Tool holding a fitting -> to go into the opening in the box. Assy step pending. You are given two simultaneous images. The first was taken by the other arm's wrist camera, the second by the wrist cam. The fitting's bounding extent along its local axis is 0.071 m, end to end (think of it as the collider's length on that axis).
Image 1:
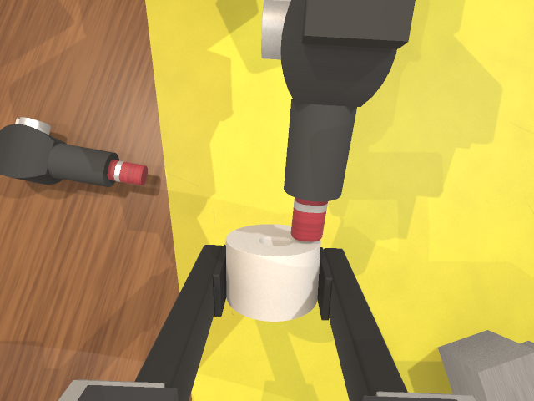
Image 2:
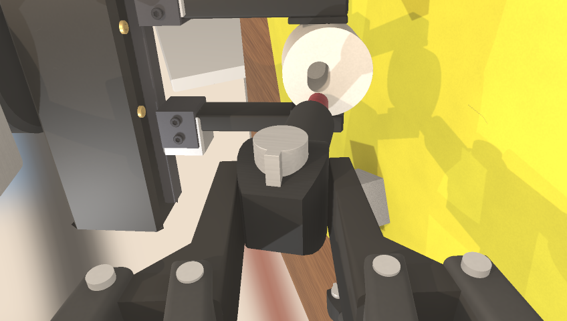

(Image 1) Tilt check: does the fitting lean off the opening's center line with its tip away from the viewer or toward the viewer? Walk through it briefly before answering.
If it were straight, the fitting would be seen about 71° from end-on
It's seen about 58° from end-on
Its back end leans 71 - 58 = 13° toward the viewer, so its tip points away from the viewer
So: Away
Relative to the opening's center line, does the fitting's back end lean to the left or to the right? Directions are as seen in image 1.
Right
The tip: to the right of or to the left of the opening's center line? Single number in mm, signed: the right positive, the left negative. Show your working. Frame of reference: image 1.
Tip at (306, 235), opening at (276, 241)
Gap along the axis ≈ 2.3 mm
Pushed straight in, it lands at (306, 242)
Its miss has a component of 30.0 px to the right
Scale that way ≈ 2.91 px/mm
Offset = 30.0 / 2.91 = 10.3 mm
So: 10.3
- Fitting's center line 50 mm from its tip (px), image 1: (327, 77)
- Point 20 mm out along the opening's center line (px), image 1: (277, 183)
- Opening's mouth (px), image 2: (318, 77)
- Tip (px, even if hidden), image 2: (318, 105)
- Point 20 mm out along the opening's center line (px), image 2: (324, 95)
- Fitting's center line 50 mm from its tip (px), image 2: (291, 177)
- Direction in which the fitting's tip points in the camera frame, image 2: [0.22, -0.51, 0.83]
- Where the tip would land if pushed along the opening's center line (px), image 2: (317, 103)
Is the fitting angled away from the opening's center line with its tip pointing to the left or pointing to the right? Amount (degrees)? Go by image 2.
Right, 14°
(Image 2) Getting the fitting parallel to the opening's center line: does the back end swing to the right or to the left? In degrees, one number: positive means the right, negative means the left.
14
